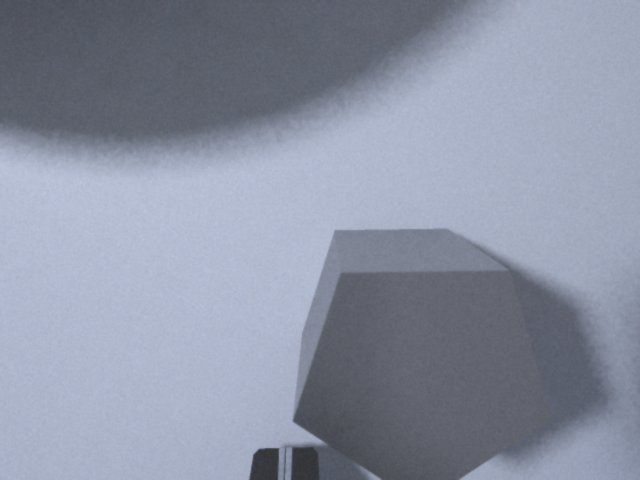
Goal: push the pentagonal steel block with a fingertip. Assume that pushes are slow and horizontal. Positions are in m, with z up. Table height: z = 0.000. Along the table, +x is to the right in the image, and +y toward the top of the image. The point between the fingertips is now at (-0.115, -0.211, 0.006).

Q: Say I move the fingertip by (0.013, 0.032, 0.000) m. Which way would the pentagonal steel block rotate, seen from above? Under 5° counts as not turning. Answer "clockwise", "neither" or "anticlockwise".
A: clockwise

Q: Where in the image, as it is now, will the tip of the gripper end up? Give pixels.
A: (344, 319)
